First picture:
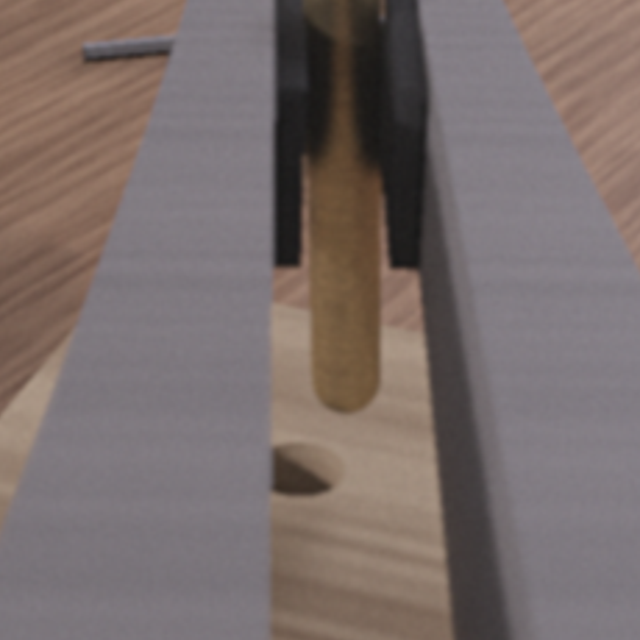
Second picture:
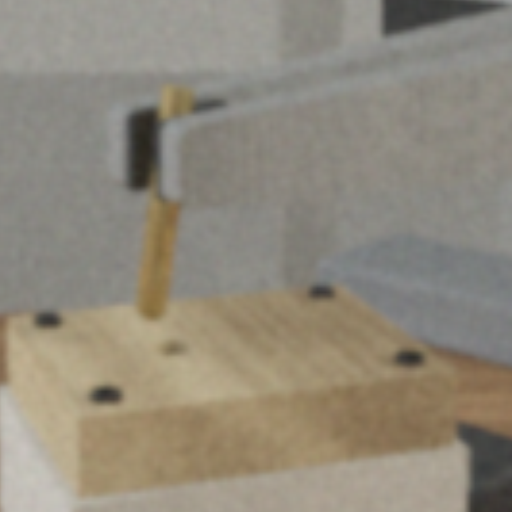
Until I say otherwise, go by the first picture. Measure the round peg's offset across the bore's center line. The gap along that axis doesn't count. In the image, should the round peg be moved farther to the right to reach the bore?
No
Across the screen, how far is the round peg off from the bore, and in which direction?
3.3 mm to the right
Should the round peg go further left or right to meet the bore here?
left
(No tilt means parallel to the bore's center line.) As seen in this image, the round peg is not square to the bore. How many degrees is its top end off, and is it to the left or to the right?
2 degrees, to the left
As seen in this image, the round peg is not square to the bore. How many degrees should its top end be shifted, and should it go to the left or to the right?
2 degrees, to the right
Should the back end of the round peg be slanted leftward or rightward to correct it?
It should be slanted rightward.
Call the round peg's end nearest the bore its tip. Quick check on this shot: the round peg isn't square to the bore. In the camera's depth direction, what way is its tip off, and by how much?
Away from the camera, 7°
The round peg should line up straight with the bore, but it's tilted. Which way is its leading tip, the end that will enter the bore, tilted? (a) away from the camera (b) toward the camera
a
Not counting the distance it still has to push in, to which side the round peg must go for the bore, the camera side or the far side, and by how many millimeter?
To the camera side, 2.3 mm.
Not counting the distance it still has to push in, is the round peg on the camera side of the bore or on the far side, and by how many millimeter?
On the far side, 2.3 mm.
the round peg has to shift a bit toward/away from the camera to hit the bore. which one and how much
toward, 2.3 mm
